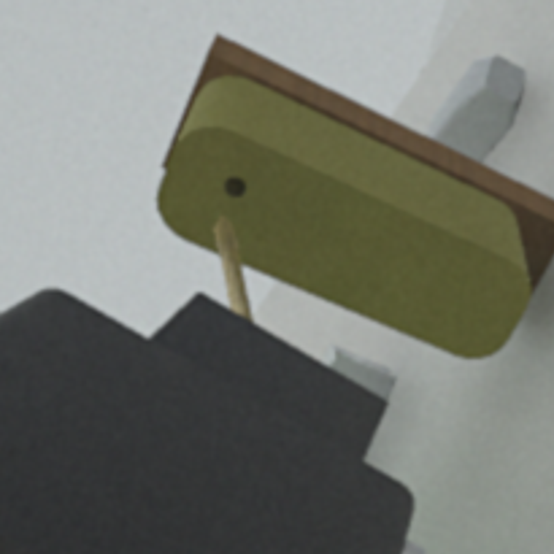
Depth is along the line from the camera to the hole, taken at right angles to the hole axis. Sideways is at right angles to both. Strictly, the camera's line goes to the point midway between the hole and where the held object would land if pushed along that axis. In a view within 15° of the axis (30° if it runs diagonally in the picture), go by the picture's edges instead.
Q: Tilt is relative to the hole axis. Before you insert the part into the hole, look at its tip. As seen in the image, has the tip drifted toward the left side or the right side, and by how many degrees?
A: The left side, 12 degrees
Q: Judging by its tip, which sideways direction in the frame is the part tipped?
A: Left
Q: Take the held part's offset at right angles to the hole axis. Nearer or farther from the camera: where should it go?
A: nearer
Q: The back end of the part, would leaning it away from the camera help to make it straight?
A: No
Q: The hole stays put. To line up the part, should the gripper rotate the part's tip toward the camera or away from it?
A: Rotate the tip 2° away from the camera.
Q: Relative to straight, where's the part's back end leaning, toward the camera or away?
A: It's leaning away from the camera.
